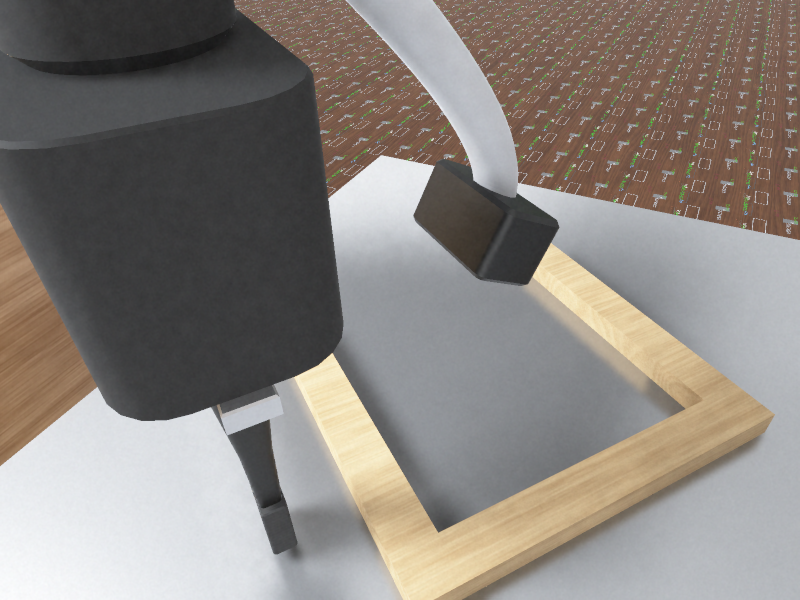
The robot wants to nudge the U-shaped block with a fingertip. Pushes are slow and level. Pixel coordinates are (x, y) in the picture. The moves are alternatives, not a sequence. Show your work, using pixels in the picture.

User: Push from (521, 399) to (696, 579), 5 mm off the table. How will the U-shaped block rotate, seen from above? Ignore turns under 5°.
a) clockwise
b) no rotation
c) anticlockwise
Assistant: Center of mass: (528, 408)
Looking along the push, its line passes 1 mm left of the center of mass.
That leaves almost no lever to turn it.
Answer: b

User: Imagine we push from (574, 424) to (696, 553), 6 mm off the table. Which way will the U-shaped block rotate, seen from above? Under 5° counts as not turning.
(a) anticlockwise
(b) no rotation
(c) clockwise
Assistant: Center of mass: (528, 408)
Looking along the push, its line passes 12 mm left of the center of mass.
Pushing on the left turns it clockwise.
Answer: c
